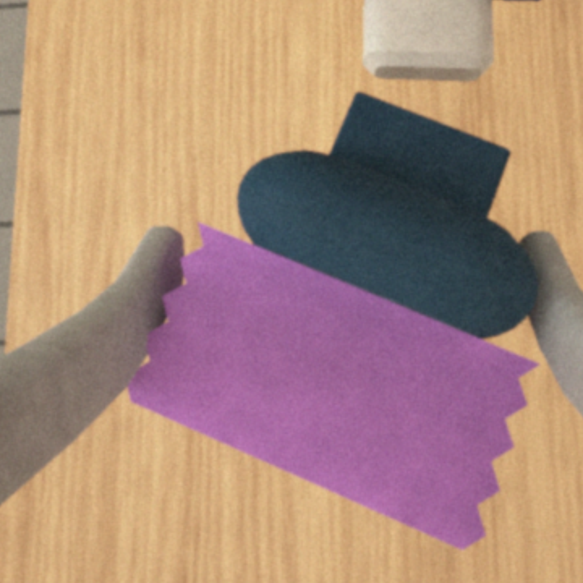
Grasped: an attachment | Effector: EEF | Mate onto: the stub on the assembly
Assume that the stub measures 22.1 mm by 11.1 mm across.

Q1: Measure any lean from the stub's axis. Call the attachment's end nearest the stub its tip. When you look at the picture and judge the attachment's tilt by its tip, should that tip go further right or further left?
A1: The tip should go further left.
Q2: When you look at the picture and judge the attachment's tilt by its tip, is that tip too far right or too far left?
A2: The tip is too far right.
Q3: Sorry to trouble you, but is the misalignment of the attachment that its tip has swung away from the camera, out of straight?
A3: Yes
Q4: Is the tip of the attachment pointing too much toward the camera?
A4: No
